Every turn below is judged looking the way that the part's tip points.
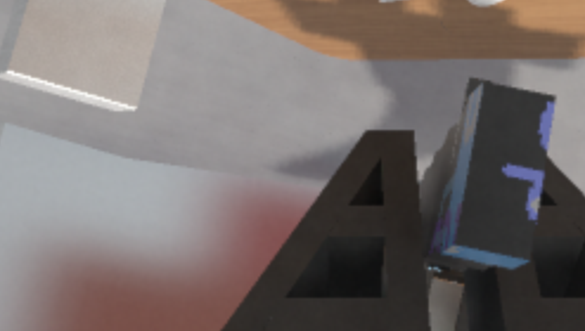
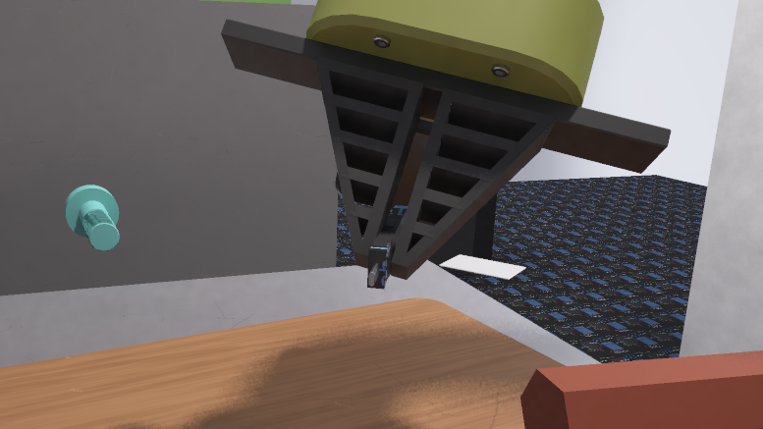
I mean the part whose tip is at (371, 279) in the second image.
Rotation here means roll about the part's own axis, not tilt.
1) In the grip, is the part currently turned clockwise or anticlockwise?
Clockwise
